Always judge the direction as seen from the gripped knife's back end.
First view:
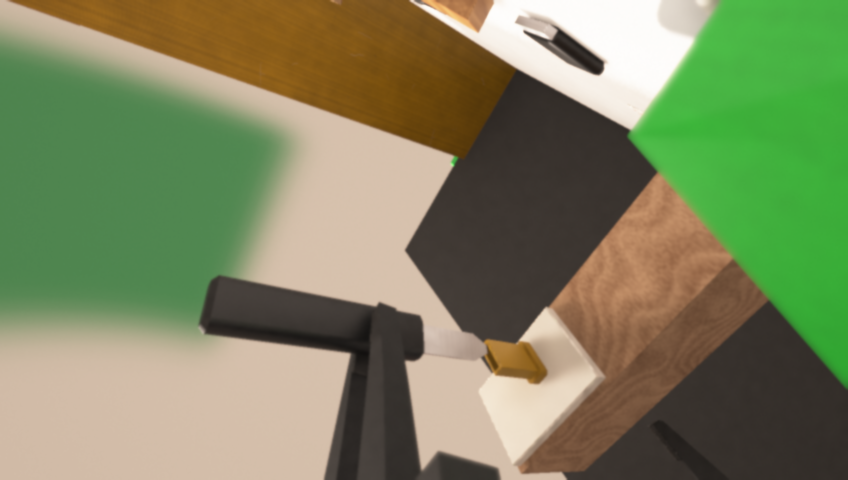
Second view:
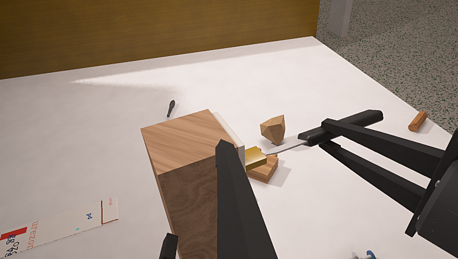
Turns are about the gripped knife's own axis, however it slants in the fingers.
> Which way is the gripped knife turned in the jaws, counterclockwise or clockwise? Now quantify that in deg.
Clockwise, 26°
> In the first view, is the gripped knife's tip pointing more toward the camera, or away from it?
Away
